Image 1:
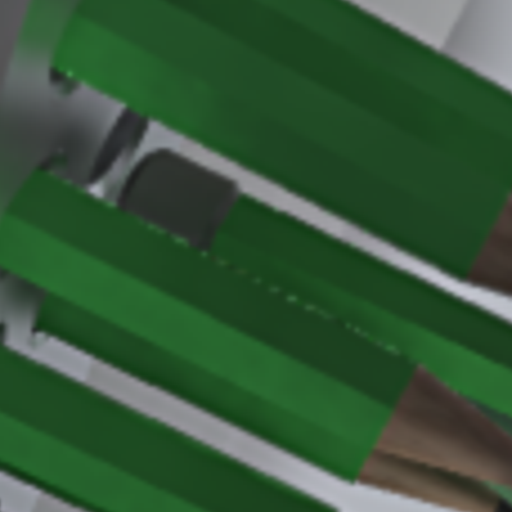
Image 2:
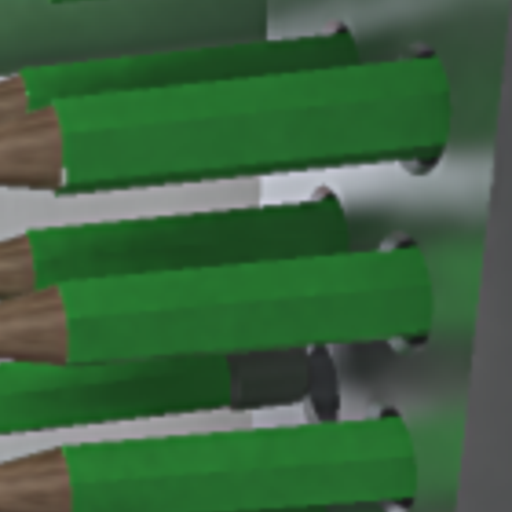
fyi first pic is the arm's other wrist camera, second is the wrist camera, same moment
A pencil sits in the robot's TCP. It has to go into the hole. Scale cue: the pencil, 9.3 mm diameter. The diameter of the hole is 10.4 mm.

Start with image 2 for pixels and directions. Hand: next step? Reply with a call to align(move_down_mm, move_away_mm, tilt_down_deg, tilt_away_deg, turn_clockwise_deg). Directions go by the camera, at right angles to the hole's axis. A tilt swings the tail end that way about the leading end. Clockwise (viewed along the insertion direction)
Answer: align(2.9, 2.1, -2, -1, 0)
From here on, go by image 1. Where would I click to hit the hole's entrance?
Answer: (123, 141)
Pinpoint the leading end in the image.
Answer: (133, 187)
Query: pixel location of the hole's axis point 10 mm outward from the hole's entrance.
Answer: (226, 194)
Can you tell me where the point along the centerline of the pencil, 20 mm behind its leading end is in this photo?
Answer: (335, 284)
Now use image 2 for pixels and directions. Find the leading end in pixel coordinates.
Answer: (299, 363)
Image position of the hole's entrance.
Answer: (317, 386)
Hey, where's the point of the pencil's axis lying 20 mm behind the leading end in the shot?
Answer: (122, 384)
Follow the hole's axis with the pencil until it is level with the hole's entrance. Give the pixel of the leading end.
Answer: (321, 361)
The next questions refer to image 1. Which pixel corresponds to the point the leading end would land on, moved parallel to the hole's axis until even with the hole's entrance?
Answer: (108, 175)
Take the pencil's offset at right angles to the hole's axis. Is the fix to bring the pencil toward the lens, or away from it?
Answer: Toward the lens, 1.2 mm.
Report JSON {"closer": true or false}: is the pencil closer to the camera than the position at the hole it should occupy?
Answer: {"closer": false}
